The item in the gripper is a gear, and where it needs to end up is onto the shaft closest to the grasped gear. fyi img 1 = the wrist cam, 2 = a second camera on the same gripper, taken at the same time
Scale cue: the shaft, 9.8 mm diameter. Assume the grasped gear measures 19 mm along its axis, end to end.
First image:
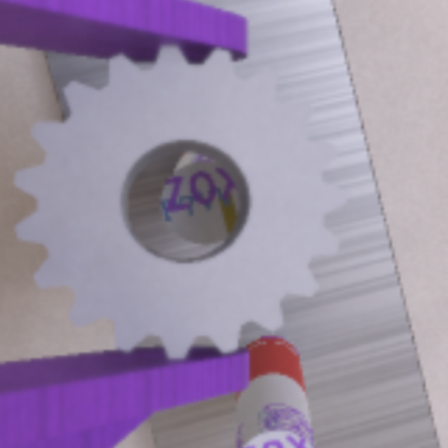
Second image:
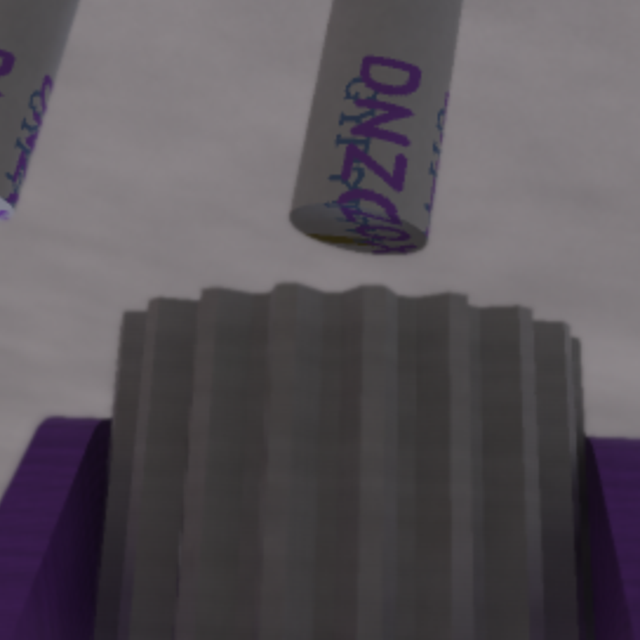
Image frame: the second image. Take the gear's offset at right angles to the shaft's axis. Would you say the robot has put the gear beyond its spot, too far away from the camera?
No
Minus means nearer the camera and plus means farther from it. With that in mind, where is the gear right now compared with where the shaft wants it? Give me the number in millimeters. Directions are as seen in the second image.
-2 mm
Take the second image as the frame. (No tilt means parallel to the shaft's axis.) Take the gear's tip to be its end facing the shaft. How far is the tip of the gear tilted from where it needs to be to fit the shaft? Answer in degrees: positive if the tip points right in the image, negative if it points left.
-8°
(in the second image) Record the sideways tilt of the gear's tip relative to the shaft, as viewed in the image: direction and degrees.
Left, 8°
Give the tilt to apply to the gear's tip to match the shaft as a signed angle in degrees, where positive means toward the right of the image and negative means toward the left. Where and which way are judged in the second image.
+8°
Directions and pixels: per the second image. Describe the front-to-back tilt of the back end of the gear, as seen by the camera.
Leaning away from the camera
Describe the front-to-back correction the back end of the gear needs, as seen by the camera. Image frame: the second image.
Leaning toward the camera
